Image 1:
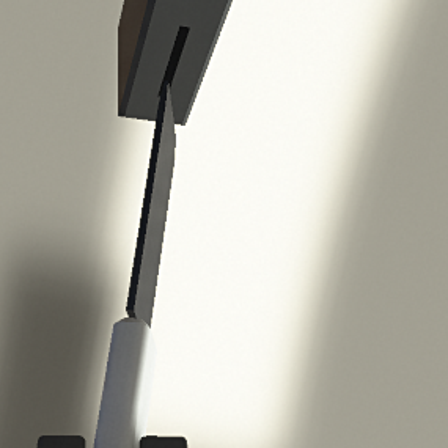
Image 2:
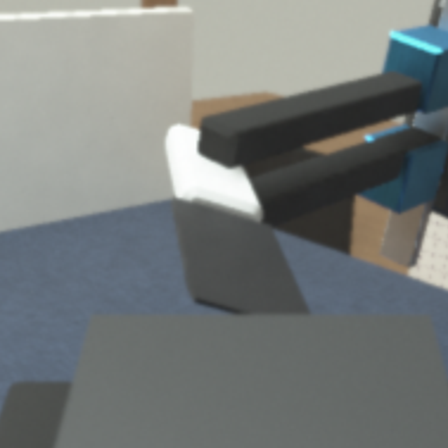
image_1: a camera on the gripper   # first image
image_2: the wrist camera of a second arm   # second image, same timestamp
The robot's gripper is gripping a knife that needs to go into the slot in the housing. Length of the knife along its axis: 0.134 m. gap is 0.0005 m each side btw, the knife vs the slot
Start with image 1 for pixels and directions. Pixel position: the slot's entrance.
(173, 63)

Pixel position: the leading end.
(170, 110)

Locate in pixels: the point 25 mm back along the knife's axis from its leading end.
(158, 191)

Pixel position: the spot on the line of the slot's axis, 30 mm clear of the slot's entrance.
(176, 147)

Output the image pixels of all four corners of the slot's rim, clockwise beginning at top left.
(179, 25), (190, 27), (167, 97), (157, 96)

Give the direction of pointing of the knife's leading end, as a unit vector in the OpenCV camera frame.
[0.15, -0.94, 0.32]

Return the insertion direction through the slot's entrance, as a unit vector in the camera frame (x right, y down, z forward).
[0.00, -0.91, 0.41]

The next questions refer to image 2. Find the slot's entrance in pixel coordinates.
(246, 365)

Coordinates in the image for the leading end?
(254, 317)

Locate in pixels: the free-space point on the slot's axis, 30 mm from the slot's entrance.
(248, 281)

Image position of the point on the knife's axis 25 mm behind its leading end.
(239, 270)

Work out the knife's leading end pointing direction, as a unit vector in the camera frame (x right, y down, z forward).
[0.13, 0.36, -0.92]

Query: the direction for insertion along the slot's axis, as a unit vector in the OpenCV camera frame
[0.00, 0.48, -0.88]

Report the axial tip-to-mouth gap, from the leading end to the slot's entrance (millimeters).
19

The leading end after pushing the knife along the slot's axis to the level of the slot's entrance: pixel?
(254, 373)

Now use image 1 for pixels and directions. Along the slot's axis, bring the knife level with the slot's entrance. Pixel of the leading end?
(168, 59)

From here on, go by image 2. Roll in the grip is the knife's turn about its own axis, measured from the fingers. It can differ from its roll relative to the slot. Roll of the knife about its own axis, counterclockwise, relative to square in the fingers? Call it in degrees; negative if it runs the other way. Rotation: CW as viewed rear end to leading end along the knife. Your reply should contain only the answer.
+10

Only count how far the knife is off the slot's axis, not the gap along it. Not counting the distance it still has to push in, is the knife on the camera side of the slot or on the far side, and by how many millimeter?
On the far side, 2 mm.

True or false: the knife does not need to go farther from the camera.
True

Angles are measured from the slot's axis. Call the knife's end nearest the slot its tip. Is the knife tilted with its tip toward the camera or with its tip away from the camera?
It's tilted 7° with its tip toward the camera.

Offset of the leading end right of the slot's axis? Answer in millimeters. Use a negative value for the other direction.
+1

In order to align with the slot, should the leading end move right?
no

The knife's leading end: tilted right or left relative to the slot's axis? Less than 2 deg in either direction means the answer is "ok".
right

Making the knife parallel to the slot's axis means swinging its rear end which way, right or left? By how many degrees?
7 deg right

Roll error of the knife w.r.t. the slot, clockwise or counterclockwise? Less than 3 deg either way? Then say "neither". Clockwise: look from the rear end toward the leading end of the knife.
counterclockwise

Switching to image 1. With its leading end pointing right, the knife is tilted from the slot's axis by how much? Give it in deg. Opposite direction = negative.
+9

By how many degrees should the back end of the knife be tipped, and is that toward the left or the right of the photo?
9°, toward the right.
